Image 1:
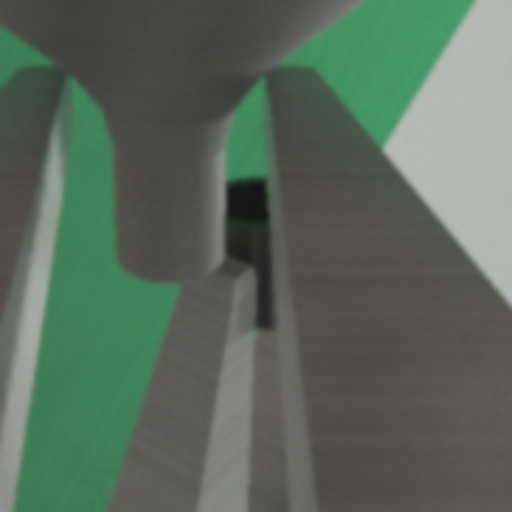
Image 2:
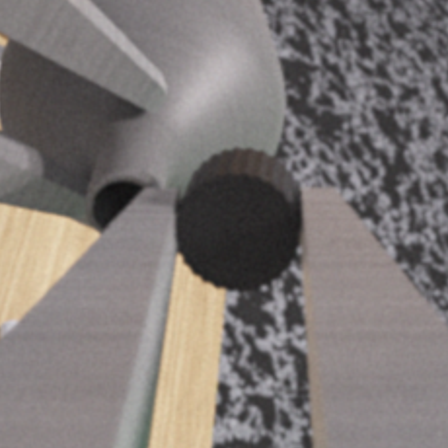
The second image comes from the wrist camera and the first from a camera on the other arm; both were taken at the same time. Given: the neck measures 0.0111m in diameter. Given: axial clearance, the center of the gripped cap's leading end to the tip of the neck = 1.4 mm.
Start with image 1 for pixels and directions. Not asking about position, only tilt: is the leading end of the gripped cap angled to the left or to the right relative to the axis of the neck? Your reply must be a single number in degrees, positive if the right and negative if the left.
-1.8
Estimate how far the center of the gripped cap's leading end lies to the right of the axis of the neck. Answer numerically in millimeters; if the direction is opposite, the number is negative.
10.3
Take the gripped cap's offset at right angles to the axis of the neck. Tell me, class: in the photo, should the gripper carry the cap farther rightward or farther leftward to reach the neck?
It should carry it farther leftward.
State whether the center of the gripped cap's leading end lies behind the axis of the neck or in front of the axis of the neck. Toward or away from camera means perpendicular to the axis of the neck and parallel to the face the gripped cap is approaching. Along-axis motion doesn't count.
behind
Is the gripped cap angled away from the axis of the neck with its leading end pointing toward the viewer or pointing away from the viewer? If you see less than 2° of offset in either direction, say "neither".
away
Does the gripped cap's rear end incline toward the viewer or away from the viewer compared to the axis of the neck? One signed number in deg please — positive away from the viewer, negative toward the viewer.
-8.9
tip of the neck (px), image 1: (169, 254)
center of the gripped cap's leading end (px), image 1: (266, 201)
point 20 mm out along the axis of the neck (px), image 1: (171, 411)
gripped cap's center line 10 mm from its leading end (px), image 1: (267, 283)
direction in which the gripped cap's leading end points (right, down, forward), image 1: [-0.02, -0.97, -0.25]
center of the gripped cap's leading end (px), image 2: (243, 203)
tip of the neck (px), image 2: (123, 209)
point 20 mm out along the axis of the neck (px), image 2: (109, 284)
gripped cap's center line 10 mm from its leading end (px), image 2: (238, 229)
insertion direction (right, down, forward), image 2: [-0.07, -0.43, 0.90]
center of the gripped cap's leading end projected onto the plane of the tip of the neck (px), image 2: (242, 198)
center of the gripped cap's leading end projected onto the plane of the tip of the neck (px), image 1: (266, 190)
